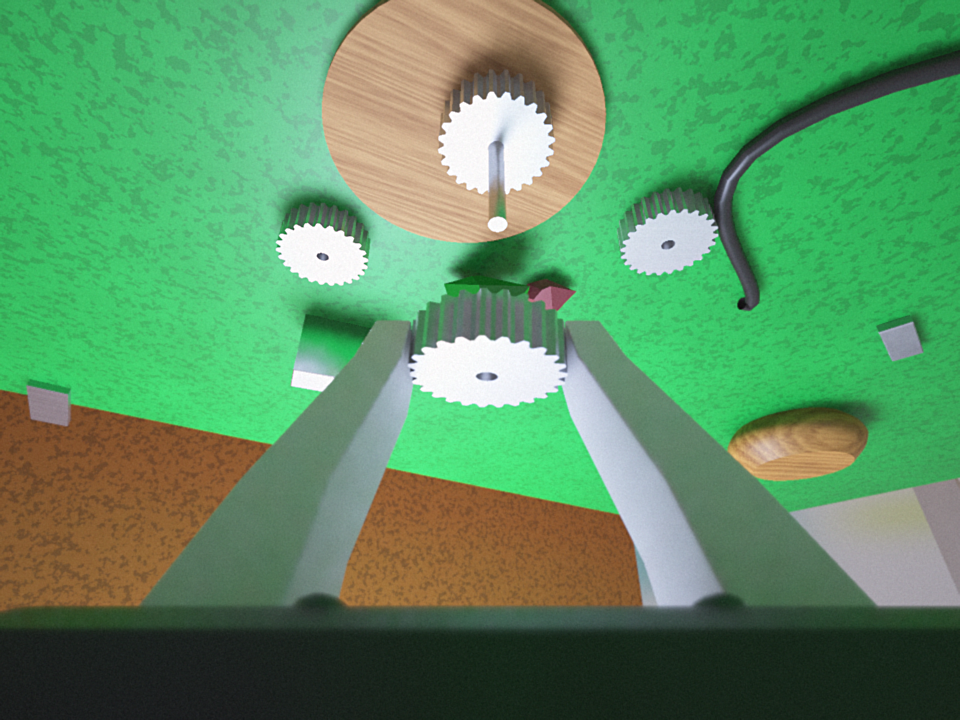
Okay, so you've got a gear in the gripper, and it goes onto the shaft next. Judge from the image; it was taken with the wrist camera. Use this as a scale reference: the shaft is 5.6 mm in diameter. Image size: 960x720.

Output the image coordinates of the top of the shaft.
(497, 224)
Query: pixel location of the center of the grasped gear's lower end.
(488, 332)
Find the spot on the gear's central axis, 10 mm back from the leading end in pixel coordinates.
(487, 367)
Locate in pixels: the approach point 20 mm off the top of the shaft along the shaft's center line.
(498, 275)
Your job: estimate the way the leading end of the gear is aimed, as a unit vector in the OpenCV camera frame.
[0.04, -0.89, 0.45]
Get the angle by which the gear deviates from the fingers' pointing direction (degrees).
33°
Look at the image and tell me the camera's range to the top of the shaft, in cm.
15.9 cm
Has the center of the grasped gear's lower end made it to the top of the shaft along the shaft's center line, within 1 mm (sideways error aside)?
No
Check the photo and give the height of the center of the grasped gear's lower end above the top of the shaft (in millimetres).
41.8 mm
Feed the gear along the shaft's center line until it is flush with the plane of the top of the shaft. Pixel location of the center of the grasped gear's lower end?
(487, 217)
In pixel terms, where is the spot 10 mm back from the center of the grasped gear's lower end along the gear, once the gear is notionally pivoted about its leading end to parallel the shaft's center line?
(488, 366)
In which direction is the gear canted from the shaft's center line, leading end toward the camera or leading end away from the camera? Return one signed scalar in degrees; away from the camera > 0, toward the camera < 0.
-3
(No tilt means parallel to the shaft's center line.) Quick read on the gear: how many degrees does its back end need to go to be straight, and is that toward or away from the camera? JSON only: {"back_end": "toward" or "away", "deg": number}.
{"back_end": "toward", "deg": 3}
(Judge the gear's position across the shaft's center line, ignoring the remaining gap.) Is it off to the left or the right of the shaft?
left
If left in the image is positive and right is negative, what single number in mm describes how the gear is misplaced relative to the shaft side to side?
+3.0 mm
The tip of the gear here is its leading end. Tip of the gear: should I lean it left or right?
Left.
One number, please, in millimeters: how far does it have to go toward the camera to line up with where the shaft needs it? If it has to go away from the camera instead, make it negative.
-2.8 mm
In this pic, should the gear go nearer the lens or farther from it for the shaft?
Farther
